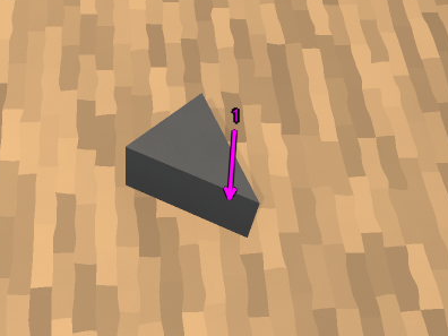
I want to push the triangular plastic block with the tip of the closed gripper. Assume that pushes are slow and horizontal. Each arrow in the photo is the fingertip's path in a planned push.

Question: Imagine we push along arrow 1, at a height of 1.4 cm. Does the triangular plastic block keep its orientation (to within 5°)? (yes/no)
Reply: no
